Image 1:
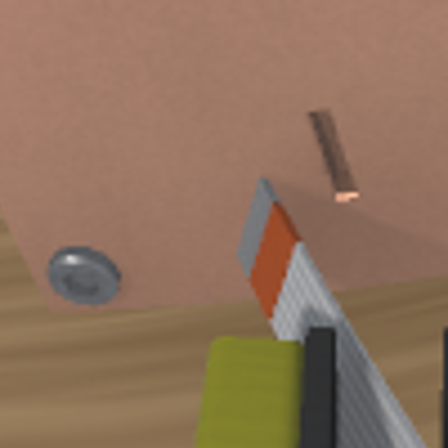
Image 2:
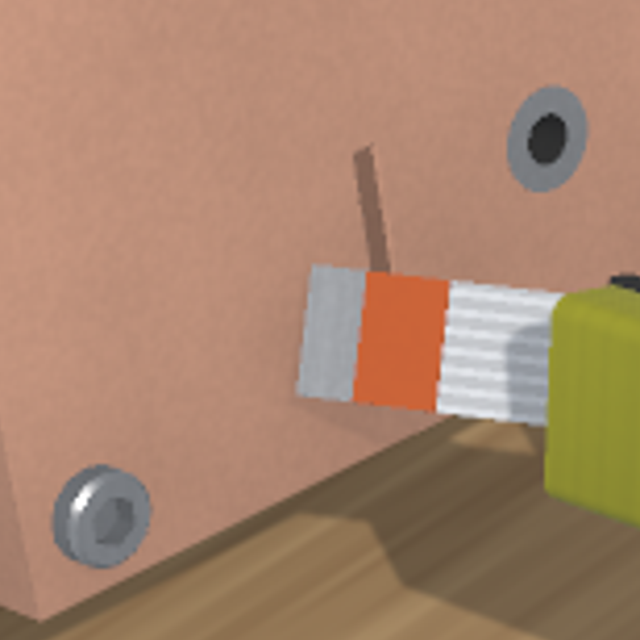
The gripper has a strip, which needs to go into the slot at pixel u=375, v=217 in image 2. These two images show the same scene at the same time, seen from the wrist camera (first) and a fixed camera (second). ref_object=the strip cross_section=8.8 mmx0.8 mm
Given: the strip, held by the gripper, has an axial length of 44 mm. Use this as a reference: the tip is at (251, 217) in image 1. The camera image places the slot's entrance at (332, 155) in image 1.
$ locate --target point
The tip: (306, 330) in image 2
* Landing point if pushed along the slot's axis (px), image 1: (253, 206)
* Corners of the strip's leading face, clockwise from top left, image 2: (311, 264), (317, 265), (302, 396), (296, 395)
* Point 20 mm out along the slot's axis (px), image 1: (324, 312)
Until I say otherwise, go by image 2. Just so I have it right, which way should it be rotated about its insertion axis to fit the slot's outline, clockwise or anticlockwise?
Anticlockwise
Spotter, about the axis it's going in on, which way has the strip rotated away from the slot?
Clockwise
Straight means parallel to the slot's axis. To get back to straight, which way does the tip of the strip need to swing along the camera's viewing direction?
Away from the camera
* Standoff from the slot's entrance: 1.5 mm
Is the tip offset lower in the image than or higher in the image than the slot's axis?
Lower
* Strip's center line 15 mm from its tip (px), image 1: (305, 319)
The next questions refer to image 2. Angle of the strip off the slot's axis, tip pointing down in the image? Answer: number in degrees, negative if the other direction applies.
11.5
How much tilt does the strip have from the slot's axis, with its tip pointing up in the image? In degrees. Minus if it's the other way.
-11.5
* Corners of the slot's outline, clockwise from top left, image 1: (308, 114), (327, 111), (355, 194), (337, 197)
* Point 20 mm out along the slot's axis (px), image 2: (586, 288)
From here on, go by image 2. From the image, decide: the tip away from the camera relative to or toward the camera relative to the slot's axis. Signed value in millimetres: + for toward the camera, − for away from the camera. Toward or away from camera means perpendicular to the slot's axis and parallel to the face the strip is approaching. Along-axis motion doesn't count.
4.0
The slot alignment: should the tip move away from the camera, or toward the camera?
Away
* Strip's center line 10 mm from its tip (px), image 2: (444, 346)
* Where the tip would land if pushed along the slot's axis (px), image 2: (291, 324)
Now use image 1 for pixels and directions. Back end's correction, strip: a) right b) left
b
